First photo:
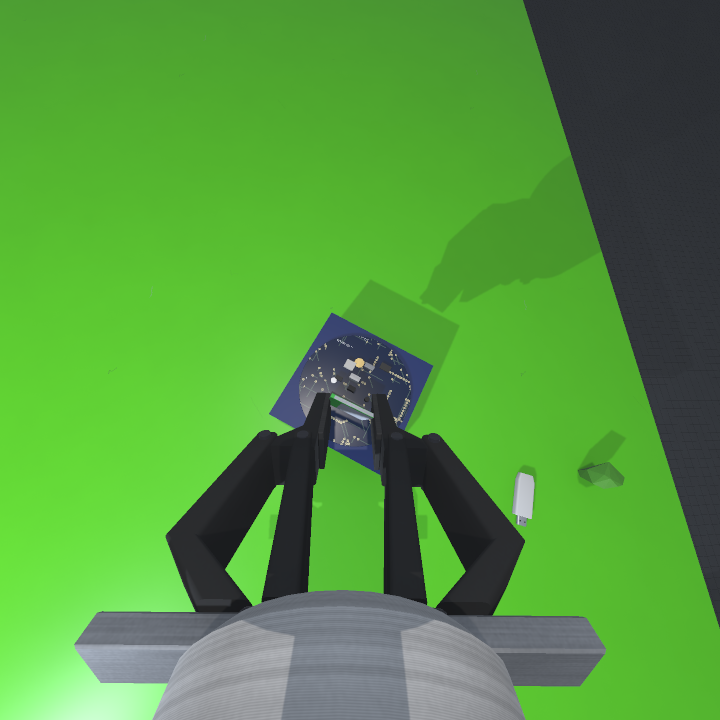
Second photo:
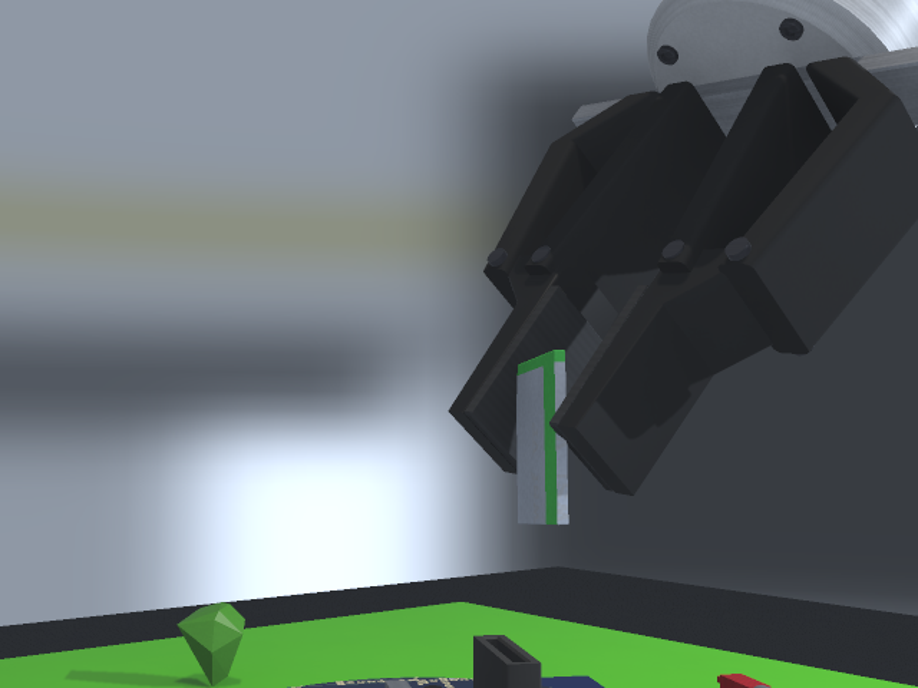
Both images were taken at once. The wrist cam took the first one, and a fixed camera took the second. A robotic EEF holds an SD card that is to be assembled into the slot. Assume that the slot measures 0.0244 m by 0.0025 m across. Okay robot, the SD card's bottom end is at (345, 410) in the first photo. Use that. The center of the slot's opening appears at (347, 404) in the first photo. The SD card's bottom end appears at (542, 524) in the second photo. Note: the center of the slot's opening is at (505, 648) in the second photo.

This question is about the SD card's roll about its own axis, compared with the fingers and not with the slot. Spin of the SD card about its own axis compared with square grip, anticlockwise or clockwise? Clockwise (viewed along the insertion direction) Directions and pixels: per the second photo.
Clockwise
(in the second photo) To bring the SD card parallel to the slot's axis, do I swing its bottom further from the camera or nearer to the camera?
Further
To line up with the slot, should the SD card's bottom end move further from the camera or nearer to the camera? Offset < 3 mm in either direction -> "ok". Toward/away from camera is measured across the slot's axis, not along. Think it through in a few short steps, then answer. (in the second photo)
Bottom at (542, 524), slot at (505, 648)
Gap along the axis ≈ 23.0 mm
Pushed straight in, it lands at (542, 647)
Its miss has a component of 2.1 px further from the camera
Scale that way ≈ 1.02 px/mm
Offset = 2.1 / 1.02 = 2.1 mm
Final answer: ok
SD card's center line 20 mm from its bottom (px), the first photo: (349, 407)
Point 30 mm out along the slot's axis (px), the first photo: (351, 397)
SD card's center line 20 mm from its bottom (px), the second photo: (540, 419)
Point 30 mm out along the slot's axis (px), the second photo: (505, 488)
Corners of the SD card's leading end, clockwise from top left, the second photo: (517, 524), (527, 523), (568, 524), (557, 524)
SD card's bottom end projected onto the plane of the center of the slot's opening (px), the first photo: (342, 413)
